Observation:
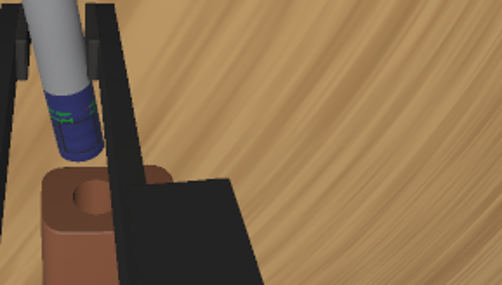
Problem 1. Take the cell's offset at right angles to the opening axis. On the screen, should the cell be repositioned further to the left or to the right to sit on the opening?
It should be repositioned further to the right.

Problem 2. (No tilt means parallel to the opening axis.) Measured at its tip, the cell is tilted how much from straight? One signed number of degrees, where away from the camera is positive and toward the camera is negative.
-3°

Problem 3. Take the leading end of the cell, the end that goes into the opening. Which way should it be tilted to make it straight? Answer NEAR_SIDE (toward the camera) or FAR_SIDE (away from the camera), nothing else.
FAR_SIDE

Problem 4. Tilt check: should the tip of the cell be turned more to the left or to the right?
left

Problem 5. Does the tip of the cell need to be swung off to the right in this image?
No.

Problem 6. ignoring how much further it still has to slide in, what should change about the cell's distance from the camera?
make it farther

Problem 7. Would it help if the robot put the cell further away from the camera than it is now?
Yes
